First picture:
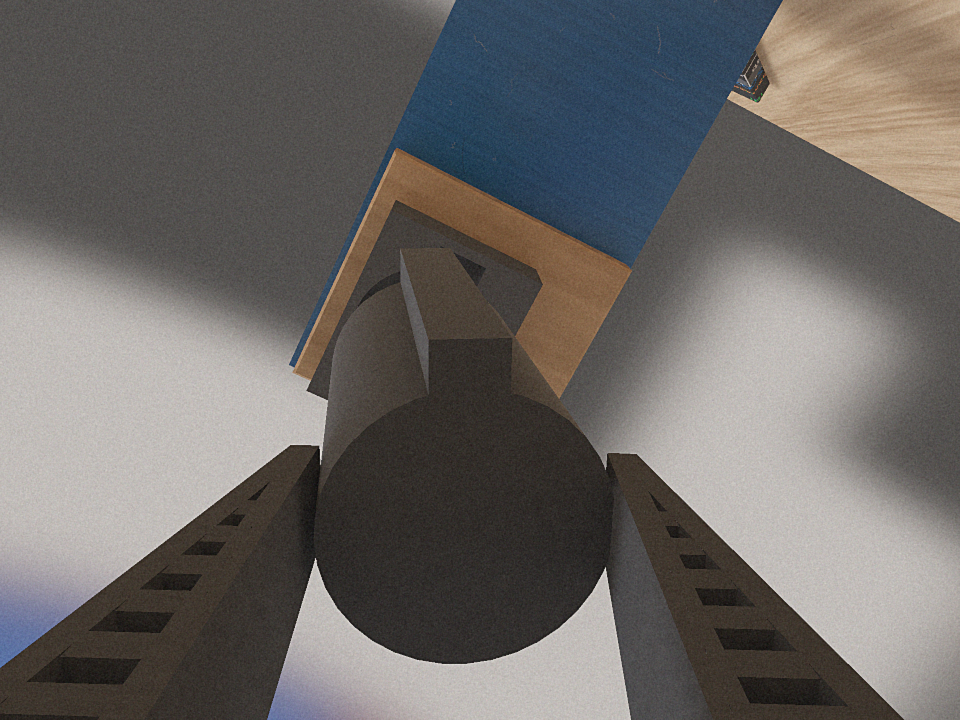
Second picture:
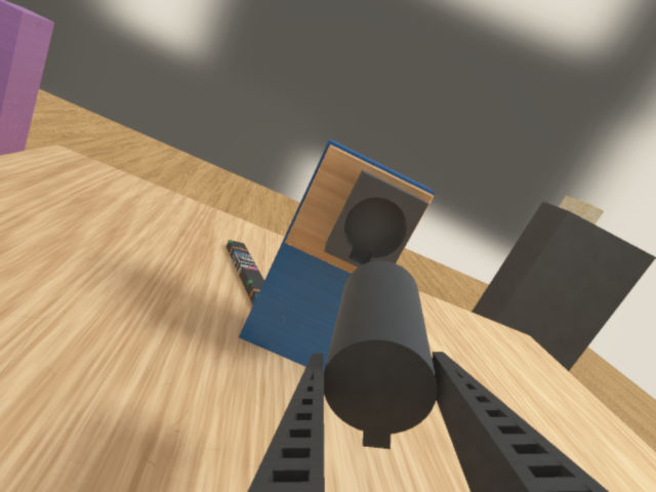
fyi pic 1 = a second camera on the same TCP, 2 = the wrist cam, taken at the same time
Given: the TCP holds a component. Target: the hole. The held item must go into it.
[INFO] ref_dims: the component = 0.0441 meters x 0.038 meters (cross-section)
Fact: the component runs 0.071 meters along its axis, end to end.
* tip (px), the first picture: (425, 369)
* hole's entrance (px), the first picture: (422, 338)
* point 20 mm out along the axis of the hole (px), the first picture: (420, 359)
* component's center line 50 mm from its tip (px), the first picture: (450, 466)
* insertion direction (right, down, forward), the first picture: [-0.03, -0.32, 0.95]
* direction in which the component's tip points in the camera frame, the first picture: [-0.14, -0.28, 0.95]
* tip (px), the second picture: (380, 295)
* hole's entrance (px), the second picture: (375, 228)
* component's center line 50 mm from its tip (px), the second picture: (379, 352)
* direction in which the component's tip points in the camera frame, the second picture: [0.14, -0.32, 0.94]
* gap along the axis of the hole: 76 mm
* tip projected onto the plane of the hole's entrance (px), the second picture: (370, 251)
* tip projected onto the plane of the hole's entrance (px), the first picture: (433, 283)
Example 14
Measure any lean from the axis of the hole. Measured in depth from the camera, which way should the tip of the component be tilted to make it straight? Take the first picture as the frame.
Toward the camera
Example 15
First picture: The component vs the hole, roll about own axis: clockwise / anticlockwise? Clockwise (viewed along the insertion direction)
anticlockwise
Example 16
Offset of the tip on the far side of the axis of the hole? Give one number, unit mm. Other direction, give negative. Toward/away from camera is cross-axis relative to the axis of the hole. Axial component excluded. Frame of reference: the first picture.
-17
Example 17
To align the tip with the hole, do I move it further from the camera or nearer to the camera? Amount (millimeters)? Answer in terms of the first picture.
further, 17 mm
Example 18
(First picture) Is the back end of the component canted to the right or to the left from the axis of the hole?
right
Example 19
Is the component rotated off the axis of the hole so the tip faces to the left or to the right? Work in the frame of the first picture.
left
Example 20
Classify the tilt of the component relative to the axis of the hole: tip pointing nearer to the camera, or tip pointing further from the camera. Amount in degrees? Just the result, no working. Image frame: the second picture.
nearer, 1 deg
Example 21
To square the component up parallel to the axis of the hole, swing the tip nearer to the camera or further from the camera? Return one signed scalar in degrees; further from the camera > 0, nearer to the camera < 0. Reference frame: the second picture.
1
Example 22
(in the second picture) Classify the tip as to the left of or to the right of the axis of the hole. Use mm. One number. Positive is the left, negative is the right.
8
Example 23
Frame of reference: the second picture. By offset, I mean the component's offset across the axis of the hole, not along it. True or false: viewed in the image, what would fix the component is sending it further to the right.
True
